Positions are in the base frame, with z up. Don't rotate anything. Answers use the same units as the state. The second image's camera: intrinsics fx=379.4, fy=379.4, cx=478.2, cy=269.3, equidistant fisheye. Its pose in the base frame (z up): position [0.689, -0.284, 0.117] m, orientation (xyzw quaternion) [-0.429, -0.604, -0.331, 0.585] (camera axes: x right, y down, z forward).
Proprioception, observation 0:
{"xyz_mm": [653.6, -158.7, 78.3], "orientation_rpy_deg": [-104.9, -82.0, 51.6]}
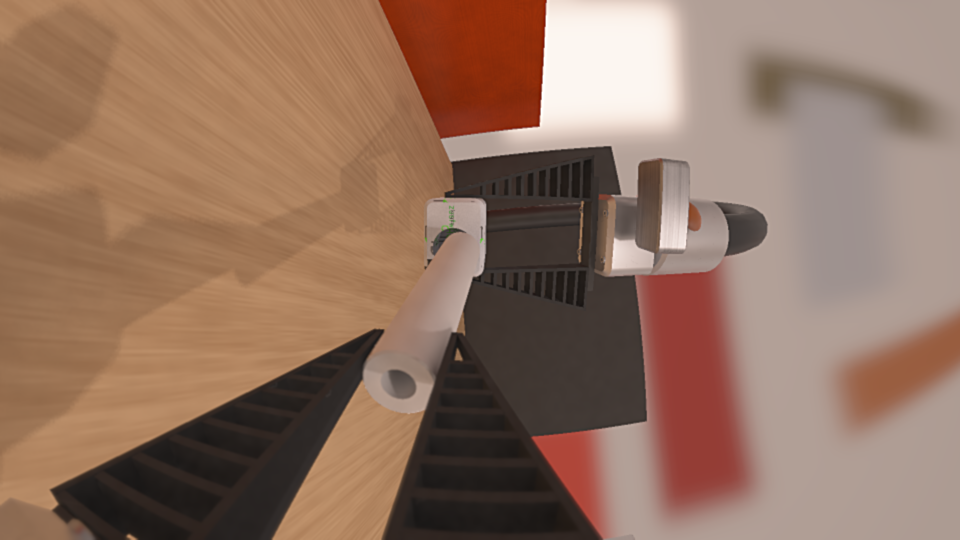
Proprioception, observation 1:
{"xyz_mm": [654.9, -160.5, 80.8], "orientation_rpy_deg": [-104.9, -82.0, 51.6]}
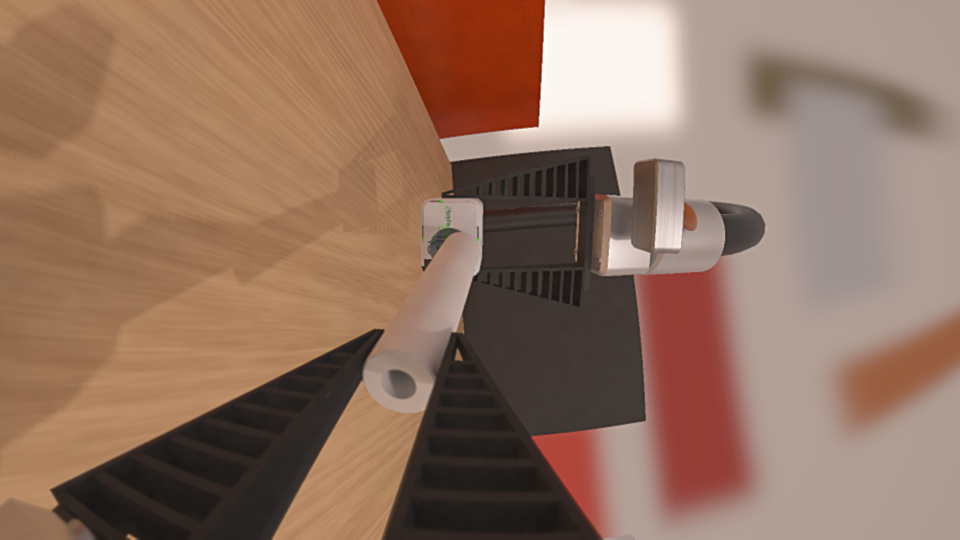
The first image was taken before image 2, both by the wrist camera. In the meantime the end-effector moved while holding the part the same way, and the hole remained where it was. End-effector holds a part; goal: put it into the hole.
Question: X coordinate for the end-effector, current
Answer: 654.9 mm

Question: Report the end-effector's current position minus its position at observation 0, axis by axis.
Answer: [1.3, -1.8, 2.5]
